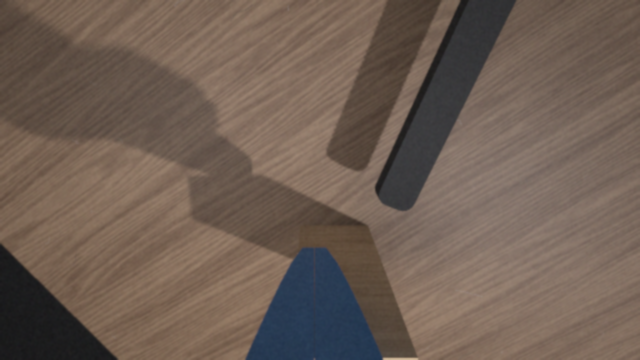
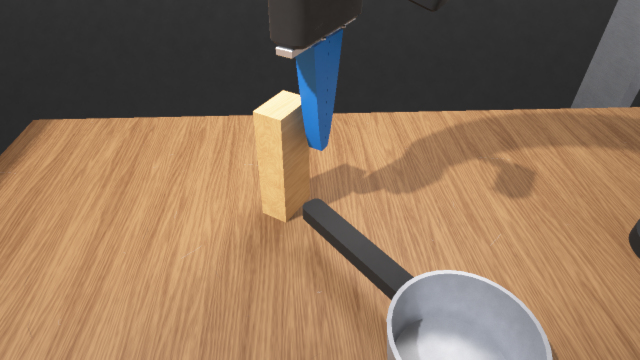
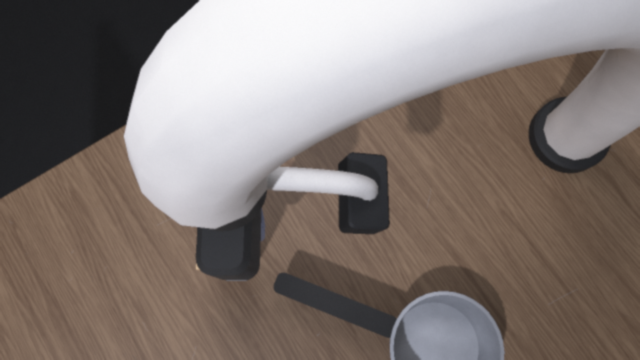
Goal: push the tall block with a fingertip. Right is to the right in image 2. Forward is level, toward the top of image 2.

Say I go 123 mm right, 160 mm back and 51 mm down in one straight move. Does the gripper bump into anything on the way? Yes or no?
Yes
